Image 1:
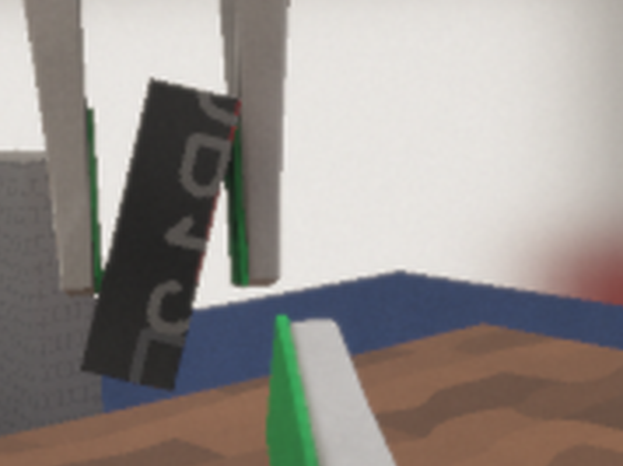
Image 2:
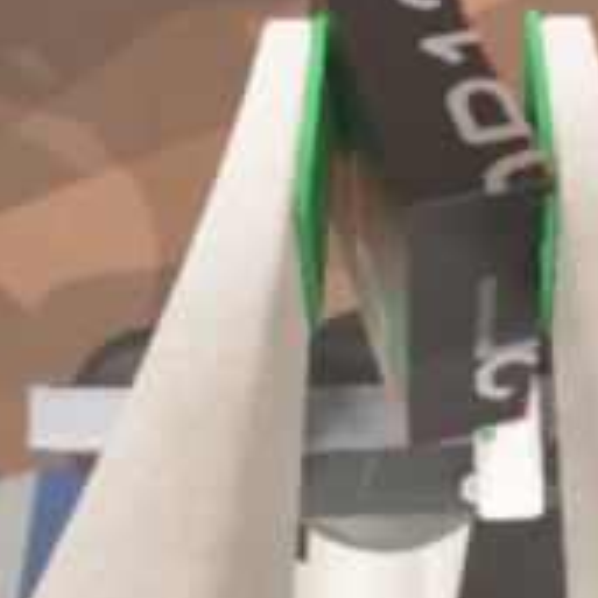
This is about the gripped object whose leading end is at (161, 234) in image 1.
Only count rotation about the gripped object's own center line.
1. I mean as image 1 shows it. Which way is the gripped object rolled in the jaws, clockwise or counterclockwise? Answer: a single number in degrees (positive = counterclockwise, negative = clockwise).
-16

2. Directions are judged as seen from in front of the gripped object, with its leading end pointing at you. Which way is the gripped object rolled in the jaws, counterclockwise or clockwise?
clockwise

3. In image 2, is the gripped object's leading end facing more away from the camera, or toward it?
away

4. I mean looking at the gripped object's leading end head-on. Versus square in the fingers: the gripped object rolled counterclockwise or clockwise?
clockwise
